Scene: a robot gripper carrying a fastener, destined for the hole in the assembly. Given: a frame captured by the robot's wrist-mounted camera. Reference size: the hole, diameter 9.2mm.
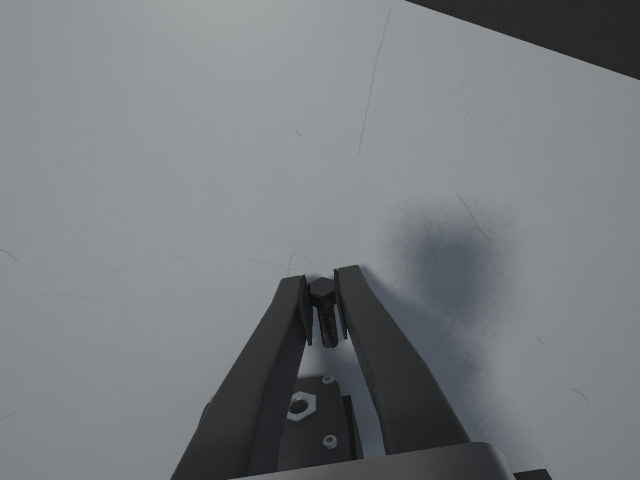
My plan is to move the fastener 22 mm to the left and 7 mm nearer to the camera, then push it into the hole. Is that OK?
No. Tilt the fastener's rear end 2.3° to the left and 15.3° further from the camera, pivoting on its leading end. Then make that move, and slide it straight in.
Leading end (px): x=330, y=342
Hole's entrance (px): x=298, y=405
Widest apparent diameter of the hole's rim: 19 px
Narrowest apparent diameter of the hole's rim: 13 px
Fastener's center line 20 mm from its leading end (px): x=326, y=313
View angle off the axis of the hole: 49.1°
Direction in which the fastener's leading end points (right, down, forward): [0.11, 0.81, 0.58]
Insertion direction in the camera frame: [0.20, 0.91, 0.35]
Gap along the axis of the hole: 24 mm
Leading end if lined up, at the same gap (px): x=286, y=364
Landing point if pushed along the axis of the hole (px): x=339, y=382
